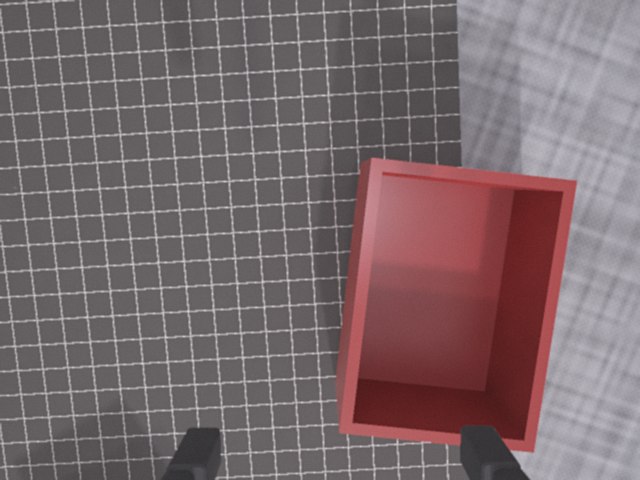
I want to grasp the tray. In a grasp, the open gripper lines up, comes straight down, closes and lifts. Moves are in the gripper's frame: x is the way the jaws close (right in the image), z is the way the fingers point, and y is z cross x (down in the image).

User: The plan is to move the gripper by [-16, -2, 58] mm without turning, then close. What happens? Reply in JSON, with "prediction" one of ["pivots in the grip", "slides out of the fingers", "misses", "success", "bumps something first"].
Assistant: {"prediction": "success"}

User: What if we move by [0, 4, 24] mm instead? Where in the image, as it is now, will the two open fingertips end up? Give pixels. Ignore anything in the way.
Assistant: [236, 418] and [438, 417]

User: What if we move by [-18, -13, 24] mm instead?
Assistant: [173, 365] and [378, 364]

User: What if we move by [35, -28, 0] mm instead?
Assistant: [357, 338] and [601, 336]

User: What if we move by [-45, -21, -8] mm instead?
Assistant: [22, 379] and [279, 377]

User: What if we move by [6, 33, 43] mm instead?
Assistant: [263, 473] and [440, 472]

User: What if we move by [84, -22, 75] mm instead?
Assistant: [469, 295] and [625, 294]

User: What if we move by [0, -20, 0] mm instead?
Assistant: [219, 368] and [461, 366]
